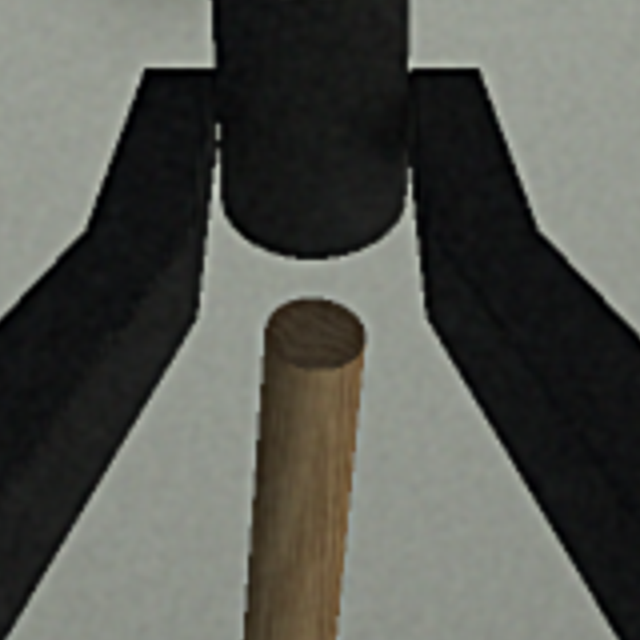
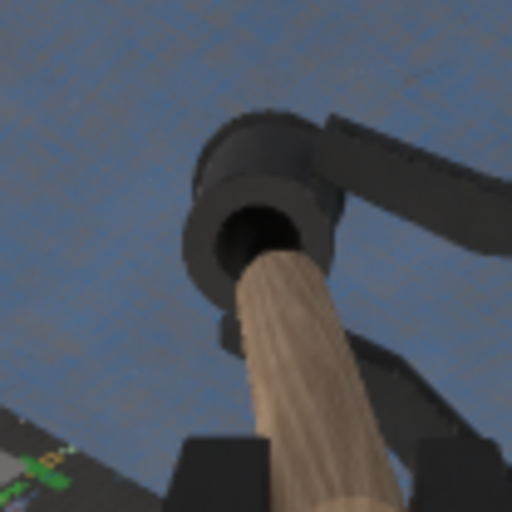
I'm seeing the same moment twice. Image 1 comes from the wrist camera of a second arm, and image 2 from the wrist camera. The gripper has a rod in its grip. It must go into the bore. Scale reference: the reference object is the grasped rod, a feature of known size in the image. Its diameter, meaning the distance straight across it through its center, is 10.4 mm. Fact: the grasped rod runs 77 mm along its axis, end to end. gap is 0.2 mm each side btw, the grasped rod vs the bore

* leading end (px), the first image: (315,333)
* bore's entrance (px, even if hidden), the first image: (313,194)
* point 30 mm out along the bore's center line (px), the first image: (317,413)
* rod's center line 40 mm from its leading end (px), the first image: (290,624)
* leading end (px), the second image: (282,294)
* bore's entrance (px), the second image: (258,246)
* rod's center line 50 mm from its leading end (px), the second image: (319,440)
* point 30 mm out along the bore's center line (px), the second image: (242,321)
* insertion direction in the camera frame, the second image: [-0.02, -0.17, 0.99]
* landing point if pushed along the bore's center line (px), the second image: (287,260)
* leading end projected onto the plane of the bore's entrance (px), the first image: (313,222)
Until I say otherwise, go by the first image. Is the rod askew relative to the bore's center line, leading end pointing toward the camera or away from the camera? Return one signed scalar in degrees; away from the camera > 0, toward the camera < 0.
4
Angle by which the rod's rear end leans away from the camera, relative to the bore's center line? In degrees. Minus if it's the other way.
-4
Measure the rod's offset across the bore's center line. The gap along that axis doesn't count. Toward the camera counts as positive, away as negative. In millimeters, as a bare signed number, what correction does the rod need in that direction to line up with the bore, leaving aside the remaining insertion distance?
-4.0
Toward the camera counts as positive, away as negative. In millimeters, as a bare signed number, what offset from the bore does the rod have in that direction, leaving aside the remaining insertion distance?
4.0
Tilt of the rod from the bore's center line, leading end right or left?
right
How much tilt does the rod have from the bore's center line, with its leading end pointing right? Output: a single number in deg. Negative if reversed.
5
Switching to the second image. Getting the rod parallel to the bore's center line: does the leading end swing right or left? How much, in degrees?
right, 6°
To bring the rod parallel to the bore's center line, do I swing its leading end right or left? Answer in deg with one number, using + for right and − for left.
6
